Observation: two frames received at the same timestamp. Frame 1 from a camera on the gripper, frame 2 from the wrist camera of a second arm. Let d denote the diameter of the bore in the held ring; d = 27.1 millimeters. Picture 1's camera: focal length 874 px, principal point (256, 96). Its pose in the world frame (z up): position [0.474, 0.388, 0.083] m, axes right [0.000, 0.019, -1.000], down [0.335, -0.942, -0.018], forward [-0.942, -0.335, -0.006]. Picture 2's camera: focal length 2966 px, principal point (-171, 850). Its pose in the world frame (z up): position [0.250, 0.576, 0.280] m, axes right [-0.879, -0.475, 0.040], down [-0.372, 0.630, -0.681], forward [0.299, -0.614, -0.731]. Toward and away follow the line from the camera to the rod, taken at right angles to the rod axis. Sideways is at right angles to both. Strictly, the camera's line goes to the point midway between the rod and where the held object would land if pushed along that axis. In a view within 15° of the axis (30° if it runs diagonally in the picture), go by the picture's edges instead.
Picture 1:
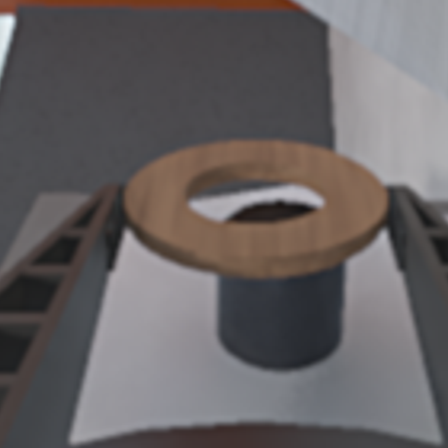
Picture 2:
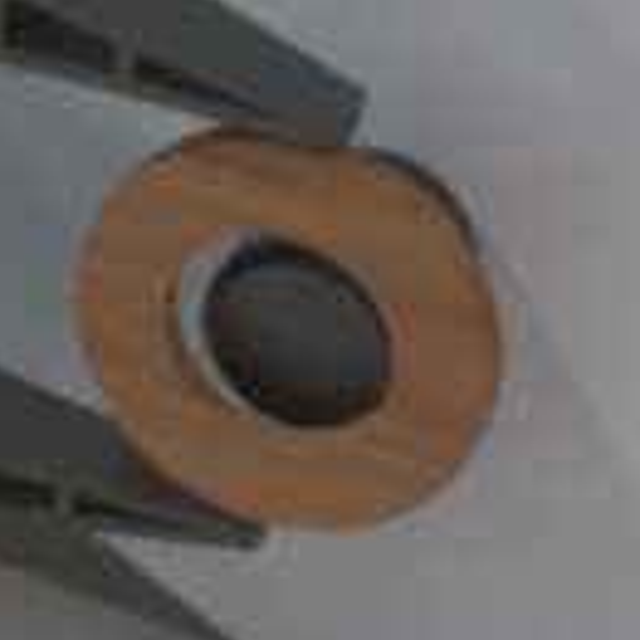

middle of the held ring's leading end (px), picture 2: (290, 325)
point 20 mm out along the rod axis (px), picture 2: (227, 447)
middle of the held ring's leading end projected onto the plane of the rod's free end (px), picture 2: (301, 311)
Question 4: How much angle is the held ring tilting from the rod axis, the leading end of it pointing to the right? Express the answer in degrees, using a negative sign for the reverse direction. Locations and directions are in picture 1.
1
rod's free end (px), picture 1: (282, 224)
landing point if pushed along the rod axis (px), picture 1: (255, 224)
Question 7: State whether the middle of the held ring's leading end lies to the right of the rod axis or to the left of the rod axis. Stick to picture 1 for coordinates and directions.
left
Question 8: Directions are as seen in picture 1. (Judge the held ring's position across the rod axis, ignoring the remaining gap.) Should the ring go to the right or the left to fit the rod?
It should go to the right.
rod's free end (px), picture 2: (297, 350)
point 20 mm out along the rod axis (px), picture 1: (286, 126)
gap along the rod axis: 3.1 mm
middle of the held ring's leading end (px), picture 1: (256, 210)
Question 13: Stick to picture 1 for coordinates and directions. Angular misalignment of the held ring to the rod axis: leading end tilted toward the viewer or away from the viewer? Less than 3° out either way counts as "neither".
neither
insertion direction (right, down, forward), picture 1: [-0.02, 0.94, 0.33]
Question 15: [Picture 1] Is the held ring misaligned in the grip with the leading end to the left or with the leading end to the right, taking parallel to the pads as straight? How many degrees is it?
Hard to tell from this view: somewhere between 20° left and 16° right. A closer look or another angle would help.
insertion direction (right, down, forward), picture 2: [0.48, -0.63, 0.61]
